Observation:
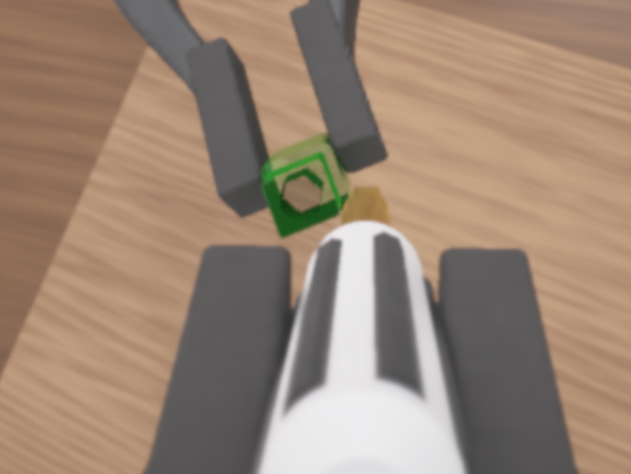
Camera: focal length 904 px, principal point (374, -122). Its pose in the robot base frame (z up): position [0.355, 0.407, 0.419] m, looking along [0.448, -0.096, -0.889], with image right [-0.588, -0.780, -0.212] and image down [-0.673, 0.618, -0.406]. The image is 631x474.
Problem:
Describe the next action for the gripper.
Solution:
Roll the grasped piece 22 degrees counterclockwise, as seen from its rear end. Move the grasped piece 12 mm left and 1 mm down in the image. Then push it straight in.
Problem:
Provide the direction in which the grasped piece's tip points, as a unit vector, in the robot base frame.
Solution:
[0.35, 0.00, -0.94]
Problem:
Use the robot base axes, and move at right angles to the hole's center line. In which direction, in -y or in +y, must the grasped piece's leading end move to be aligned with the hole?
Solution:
+y
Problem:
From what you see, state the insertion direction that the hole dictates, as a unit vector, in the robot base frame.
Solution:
[0.35, 0.00, -0.94]
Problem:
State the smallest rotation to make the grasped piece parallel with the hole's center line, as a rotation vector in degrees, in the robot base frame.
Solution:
[0, 0, 0]
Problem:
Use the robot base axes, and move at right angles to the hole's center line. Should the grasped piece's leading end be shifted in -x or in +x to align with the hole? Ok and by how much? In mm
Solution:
7 mm +x
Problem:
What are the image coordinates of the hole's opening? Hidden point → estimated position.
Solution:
(300, 199)
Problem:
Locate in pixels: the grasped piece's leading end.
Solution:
(366, 206)
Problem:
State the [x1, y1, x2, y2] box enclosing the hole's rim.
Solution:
[279, 177, 321, 222]
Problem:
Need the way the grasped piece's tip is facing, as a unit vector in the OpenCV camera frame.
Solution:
[-0.01, 0.15, 0.99]
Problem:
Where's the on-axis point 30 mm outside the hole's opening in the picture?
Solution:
(285, 239)
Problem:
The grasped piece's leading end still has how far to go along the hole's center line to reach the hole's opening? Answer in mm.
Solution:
Can't tell exactly from nearly end-on: roughly 2 to 21 mm. A look from the side would help.
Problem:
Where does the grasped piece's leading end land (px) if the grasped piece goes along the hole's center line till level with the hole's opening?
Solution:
(366, 196)
